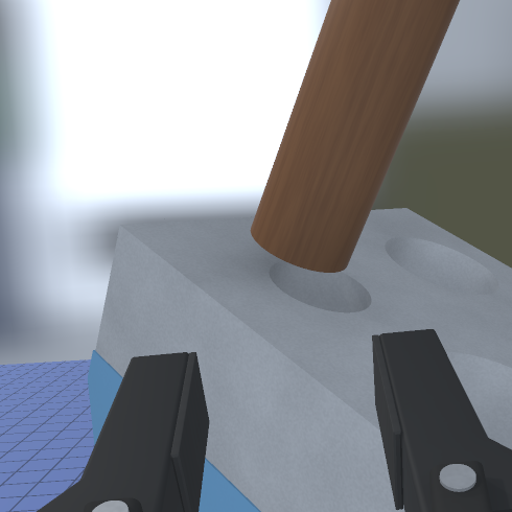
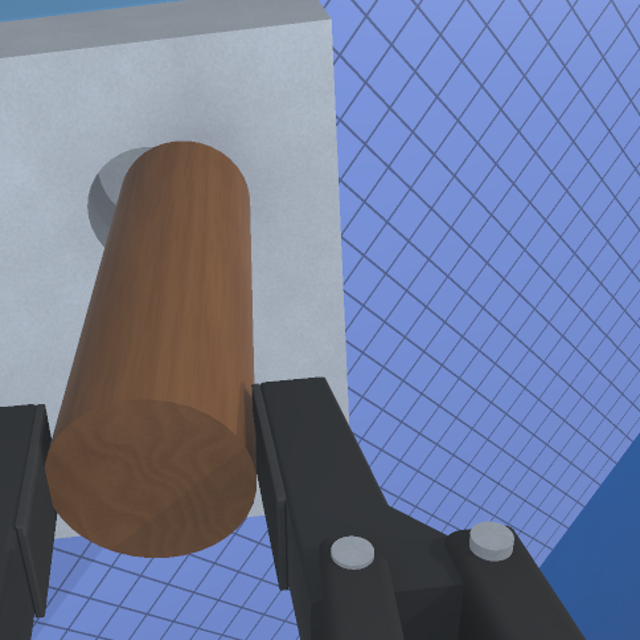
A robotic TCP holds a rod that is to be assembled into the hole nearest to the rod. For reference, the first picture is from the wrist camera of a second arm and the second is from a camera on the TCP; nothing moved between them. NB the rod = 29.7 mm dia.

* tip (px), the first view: (299, 245)
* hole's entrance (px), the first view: (320, 285)
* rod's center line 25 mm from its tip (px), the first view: (330, 166)
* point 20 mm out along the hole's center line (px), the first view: (341, 223)
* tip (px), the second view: (185, 203)
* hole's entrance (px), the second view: (153, 210)
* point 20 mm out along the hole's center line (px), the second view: (150, 245)
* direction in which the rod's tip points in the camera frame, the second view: [0.00, -0.56, 0.83]
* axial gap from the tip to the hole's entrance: 9.0 mm
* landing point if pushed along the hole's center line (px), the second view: (185, 189)
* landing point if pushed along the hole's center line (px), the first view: (291, 273)

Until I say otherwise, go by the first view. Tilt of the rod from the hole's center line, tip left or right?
left

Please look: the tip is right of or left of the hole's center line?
left

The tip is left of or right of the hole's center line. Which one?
left

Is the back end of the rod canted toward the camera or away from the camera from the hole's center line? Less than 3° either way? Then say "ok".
ok

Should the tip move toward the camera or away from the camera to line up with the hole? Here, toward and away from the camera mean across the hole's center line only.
toward

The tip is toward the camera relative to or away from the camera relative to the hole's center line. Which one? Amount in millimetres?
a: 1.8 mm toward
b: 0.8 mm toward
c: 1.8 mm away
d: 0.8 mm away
c

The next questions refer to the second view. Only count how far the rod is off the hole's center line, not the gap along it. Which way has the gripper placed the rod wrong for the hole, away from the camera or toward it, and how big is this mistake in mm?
Toward the camera, 5.8 mm.

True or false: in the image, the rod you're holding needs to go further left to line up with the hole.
True

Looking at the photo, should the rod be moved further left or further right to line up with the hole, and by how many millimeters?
Further left, 7.4 mm
